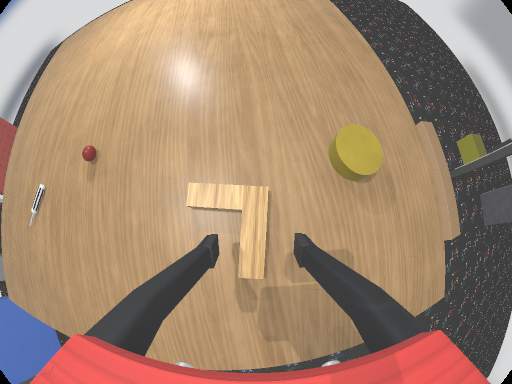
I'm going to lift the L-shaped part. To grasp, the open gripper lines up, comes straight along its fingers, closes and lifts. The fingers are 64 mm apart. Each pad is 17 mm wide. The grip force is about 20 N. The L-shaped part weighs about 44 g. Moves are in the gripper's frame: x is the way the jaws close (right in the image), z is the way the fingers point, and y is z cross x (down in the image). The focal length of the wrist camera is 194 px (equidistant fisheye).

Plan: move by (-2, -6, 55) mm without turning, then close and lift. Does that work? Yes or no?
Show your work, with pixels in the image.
Open fingertips: (225, 220) and (283, 219)
Their height above the table: 10 mm
Way in: clear.
The fingers overlap it by 9 mm from their tips.
Width at the pads: 28 mm
Once gripped, the pads press on it head-on.
Weight: about 44 g
Center of mass: (238, 218)
The pads can hold that.
Answer: Yes

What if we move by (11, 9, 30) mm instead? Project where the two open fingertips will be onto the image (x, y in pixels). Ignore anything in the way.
(235, 240) and (298, 239)

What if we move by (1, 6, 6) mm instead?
(221, 247) and (293, 246)

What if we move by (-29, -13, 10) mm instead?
(188, 225) and (259, 225)

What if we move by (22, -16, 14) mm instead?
(244, 221) and (314, 220)

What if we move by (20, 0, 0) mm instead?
(242, 244) and (316, 242)

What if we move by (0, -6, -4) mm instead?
(217, 239) and (295, 239)

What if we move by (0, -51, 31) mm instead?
(222, 180) and (289, 180)

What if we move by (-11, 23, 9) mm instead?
(210, 262) and (278, 262)
